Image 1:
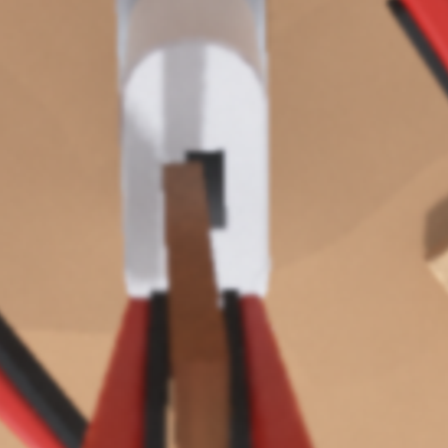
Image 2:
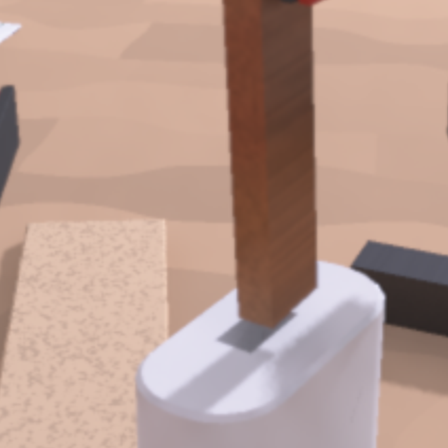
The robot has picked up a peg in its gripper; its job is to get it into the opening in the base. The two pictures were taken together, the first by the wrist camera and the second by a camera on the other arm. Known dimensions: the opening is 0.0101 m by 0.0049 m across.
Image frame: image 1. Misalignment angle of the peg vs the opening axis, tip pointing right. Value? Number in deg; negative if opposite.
-1

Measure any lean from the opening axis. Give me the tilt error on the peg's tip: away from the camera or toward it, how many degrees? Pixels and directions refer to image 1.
Away from the camera, 3°

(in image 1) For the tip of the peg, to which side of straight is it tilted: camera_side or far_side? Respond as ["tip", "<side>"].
["tip", "far_side"]

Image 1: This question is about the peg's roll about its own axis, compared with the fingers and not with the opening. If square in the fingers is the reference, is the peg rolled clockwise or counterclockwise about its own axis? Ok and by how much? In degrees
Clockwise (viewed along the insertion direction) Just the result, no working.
0°

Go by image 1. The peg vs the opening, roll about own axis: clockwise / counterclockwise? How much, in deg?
0°
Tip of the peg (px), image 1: (182, 203)
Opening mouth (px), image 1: (205, 190)
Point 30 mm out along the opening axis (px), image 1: (209, 280)
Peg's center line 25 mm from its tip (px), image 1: (188, 267)
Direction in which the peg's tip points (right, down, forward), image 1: [-0.07, -0.35, 0.93]
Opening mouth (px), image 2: (257, 326)
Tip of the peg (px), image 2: (278, 302)
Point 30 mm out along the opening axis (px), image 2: (260, 82)
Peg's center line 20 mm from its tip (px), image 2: (273, 142)
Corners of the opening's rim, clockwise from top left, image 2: (214, 340), (263, 302), (298, 314), (251, 353)
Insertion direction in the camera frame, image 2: [-0.02, 0.92, 0.39]
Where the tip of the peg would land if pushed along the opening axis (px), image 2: (278, 333)
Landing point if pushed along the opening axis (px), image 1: (182, 192)

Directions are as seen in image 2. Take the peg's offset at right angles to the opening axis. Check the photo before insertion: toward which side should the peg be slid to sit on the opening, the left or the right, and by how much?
The left, 2.4 mm

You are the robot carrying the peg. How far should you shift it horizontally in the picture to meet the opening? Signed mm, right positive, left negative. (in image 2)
-2.4 mm
